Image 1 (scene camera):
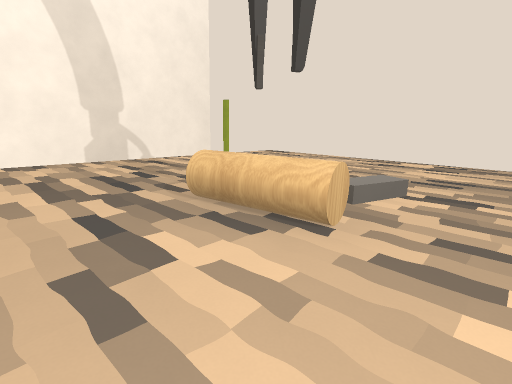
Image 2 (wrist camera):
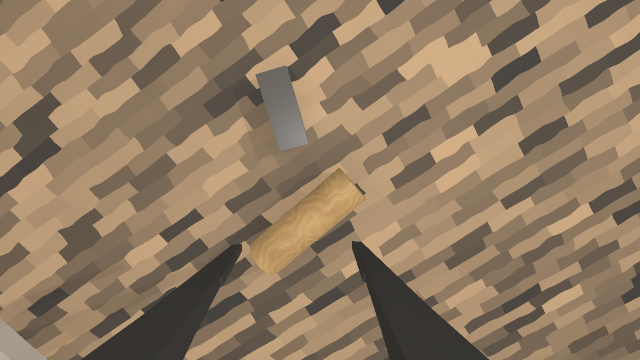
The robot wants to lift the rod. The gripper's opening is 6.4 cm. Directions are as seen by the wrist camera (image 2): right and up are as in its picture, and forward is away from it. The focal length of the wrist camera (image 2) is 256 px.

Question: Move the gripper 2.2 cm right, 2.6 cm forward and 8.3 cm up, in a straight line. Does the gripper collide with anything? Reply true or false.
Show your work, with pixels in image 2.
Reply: Path of the gripper's tip: (297, 245) to (333, 115)
Height above the table: 7.5 cm to 3.2 cm
Nothing is in the way.
Answer: false
